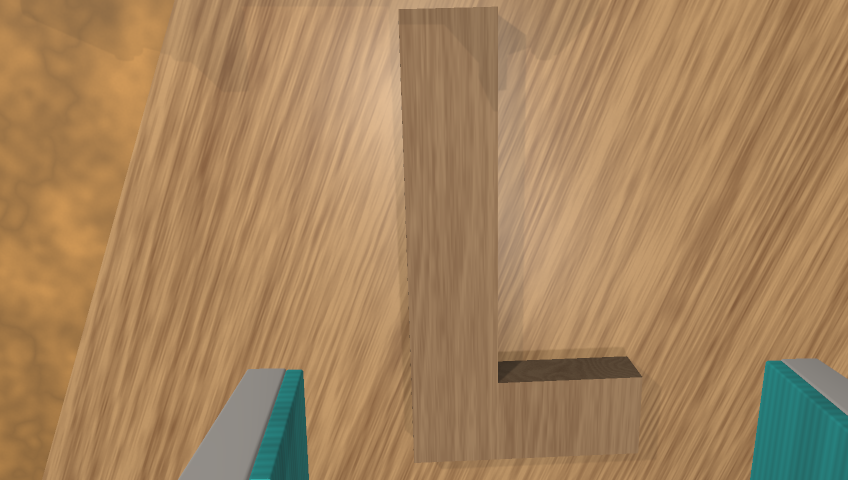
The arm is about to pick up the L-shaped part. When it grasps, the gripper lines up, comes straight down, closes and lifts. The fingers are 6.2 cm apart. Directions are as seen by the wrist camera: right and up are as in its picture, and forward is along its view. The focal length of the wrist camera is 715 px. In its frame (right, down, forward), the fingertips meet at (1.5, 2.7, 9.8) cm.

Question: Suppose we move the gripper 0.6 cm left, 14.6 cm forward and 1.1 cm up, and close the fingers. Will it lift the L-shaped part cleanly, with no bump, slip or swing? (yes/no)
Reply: yes

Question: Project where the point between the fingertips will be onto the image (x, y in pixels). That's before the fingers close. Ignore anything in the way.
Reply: (449, 286)

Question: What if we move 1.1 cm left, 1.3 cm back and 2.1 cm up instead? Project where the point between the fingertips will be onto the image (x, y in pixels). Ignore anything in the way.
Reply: (456, 287)

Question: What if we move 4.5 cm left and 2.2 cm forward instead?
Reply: (247, 397)
